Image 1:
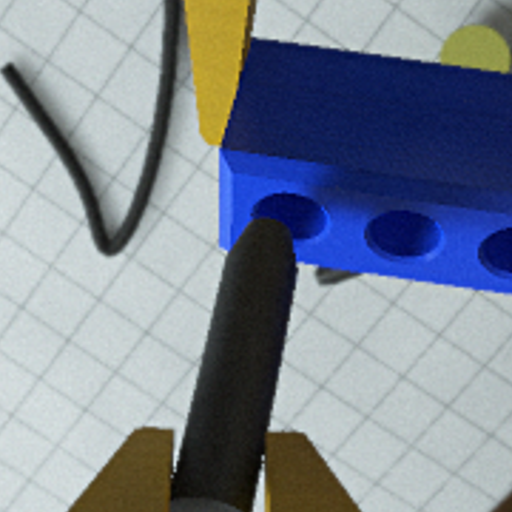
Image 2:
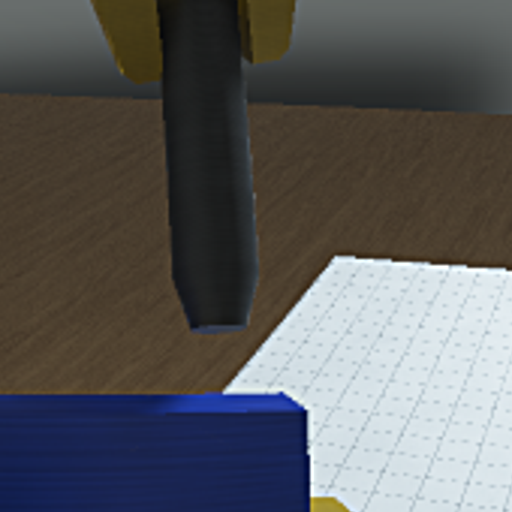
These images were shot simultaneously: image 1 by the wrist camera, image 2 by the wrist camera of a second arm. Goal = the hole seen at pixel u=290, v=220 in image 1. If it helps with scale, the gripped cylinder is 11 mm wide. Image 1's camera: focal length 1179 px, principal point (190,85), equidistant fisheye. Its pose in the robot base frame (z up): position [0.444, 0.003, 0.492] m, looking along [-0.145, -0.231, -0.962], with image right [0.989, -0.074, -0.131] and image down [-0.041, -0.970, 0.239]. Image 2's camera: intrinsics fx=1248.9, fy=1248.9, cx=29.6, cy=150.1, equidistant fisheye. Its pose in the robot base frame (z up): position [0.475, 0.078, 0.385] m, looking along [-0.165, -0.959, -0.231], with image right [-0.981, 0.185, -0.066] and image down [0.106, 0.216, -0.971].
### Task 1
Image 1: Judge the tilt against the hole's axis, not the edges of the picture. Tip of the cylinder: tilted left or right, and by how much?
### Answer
Left by 1.6°
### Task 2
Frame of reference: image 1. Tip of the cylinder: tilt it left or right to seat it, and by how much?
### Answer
Right by 1.6°
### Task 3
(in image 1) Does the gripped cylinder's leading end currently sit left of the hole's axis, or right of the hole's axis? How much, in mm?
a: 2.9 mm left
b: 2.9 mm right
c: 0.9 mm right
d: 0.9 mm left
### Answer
a
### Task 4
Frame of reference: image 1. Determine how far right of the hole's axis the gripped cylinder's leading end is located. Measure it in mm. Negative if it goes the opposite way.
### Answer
-2.9
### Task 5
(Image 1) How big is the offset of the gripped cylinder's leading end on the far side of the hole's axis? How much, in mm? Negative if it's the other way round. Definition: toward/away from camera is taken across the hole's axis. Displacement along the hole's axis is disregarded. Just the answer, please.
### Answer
-5.7
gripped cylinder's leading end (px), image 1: (268,232)
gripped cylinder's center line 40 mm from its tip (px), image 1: (218,467)
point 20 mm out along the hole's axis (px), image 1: (267,320)
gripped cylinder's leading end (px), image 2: (218,329)
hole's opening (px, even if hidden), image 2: (194,399)
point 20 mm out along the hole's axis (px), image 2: (191,246)
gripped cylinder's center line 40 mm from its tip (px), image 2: (198,30)
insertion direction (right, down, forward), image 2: [0.00, 0.96, -0.27]
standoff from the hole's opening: 8.2 mm
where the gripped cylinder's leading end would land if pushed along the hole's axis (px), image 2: (220,395)
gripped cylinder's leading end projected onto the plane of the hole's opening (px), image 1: (278,192)
